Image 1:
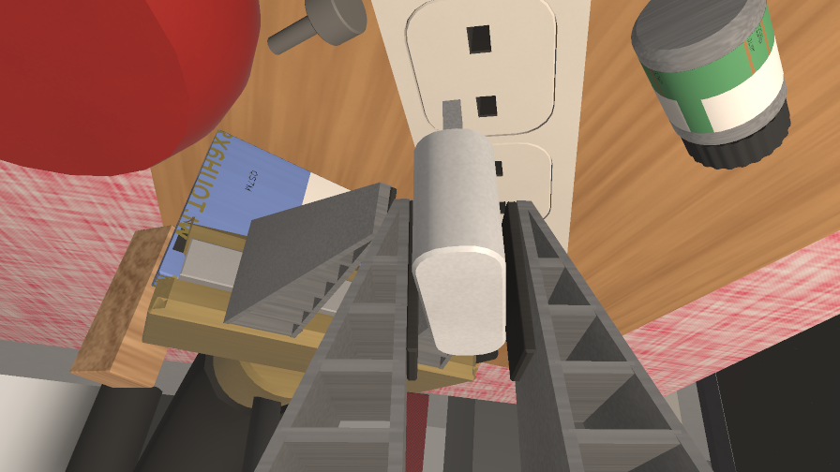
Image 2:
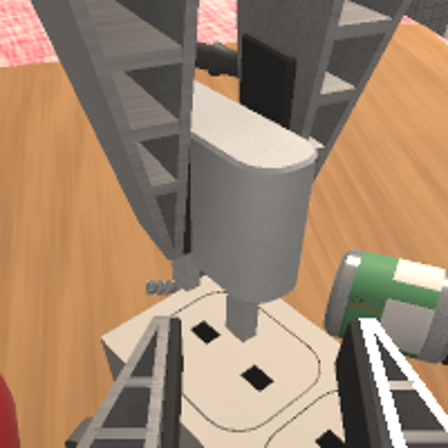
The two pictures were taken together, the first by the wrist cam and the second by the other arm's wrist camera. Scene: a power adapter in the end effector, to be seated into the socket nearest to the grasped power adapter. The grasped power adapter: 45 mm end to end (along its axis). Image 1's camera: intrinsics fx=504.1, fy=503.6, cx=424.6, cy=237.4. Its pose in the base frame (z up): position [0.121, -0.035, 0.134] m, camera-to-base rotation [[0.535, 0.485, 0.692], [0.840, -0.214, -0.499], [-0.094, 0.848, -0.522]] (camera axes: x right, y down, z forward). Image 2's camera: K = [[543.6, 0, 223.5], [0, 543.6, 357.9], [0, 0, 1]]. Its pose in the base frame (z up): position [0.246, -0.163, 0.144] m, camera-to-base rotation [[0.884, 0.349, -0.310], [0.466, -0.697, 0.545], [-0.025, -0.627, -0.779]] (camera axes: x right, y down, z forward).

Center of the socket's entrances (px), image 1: (483, 75)
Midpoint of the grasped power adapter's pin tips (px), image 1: (456, 144)
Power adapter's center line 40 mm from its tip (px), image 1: (463, 289)
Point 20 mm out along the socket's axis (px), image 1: (480, 131)
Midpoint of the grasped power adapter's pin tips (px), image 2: (212, 307)
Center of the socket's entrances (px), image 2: (230, 354)
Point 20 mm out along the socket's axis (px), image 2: (228, 303)
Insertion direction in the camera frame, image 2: [0.03, 0.63, 0.78]
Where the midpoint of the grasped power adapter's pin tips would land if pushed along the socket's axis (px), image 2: (215, 366)
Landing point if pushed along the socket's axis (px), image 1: (461, 79)

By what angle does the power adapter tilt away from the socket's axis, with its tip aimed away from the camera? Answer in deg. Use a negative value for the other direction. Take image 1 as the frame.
3

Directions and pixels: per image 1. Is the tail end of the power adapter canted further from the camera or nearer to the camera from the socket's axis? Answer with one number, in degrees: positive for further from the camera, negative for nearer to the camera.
-3

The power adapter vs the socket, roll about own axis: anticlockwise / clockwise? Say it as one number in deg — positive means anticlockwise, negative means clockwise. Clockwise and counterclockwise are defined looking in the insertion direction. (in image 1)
-3

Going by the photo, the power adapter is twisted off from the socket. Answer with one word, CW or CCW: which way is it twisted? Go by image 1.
CW

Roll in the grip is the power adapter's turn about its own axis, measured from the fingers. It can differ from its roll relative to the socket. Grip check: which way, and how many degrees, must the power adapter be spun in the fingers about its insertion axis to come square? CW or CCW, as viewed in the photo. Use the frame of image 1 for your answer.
CW 9°

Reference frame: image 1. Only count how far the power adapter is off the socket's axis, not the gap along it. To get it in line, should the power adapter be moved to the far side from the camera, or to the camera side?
To the camera side, 1.6 mm.

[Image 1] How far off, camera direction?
1.6 mm too far from the camera.

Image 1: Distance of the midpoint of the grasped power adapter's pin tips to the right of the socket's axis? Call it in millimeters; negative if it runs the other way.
-5.7

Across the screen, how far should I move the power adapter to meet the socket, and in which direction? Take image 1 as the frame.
5.7 mm to the right

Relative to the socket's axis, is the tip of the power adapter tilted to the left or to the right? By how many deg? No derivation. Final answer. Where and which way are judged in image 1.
Left, 5 deg

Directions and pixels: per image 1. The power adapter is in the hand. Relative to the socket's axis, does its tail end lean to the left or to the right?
Right

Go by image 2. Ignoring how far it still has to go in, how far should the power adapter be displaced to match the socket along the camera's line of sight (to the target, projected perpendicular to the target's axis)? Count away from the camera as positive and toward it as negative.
+4.2 mm

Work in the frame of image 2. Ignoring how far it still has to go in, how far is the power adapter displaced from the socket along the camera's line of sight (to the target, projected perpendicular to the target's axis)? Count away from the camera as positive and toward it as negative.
-4.2 mm
